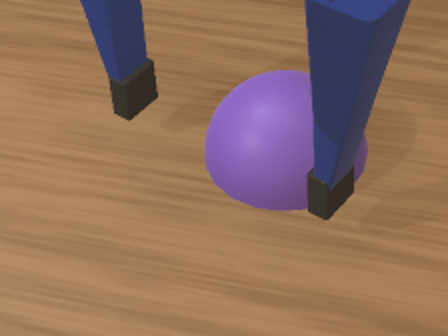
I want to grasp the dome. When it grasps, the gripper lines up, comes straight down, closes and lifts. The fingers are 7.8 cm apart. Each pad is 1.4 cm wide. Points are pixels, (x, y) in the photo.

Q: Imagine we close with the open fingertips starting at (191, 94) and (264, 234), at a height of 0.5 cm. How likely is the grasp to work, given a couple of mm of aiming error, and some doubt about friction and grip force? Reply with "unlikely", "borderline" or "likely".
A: borderline
